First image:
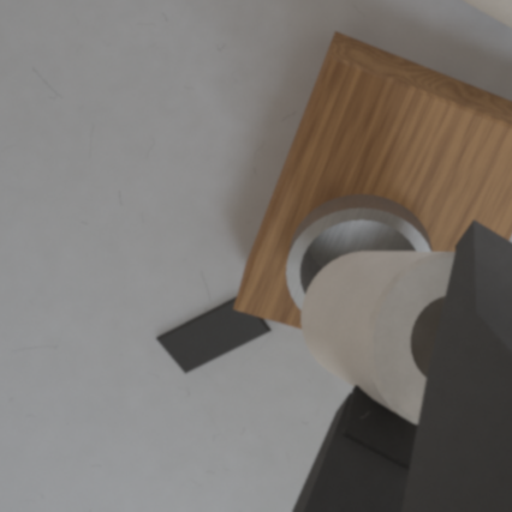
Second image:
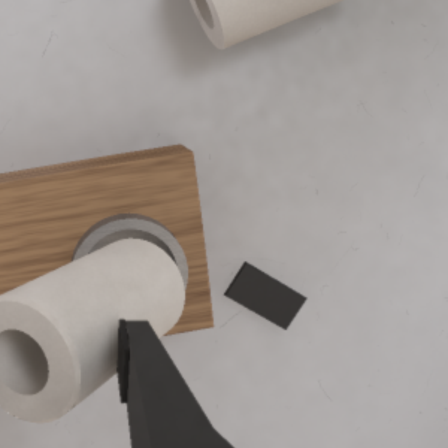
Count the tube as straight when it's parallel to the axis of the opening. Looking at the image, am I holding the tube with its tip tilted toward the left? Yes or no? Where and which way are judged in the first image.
Yes
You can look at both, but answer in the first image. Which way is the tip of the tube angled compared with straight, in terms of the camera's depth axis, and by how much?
Away from the camera, 29°
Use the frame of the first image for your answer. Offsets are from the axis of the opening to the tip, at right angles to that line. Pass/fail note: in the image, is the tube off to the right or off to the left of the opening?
Off to the right
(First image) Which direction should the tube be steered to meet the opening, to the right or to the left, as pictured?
It should be steered to the left.
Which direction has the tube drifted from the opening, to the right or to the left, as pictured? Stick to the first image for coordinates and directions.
It has drifted to the right.
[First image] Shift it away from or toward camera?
Toward
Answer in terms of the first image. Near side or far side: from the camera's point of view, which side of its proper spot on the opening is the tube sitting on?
Far side
